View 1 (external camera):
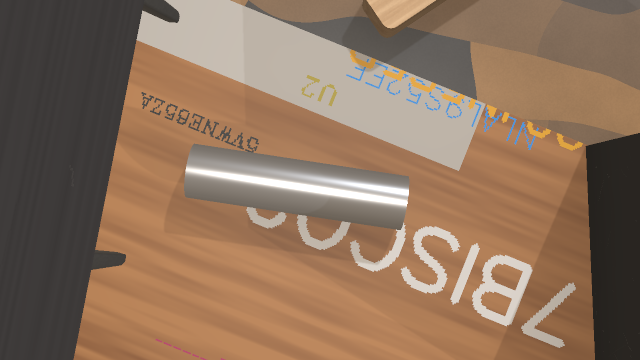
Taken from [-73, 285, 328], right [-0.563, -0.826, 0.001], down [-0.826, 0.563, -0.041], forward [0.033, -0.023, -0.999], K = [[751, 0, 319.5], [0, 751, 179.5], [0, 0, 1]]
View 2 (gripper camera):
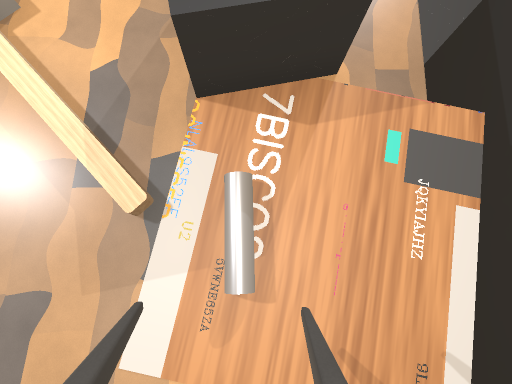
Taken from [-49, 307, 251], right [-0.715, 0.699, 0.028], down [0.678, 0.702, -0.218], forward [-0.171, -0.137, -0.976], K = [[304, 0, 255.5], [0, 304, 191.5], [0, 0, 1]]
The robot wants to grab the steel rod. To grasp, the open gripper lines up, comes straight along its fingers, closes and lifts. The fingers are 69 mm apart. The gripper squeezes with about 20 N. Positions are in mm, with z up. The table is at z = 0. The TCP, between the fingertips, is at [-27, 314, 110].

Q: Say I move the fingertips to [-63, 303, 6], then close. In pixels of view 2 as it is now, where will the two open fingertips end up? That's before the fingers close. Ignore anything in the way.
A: [212, 242] and [299, 245]

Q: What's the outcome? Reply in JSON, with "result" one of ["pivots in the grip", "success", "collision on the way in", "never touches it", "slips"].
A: {"result": "success"}

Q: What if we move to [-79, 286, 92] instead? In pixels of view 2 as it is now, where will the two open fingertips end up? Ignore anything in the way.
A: [196, 187] and [325, 192]

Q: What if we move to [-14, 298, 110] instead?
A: [96, 298] and [254, 303]
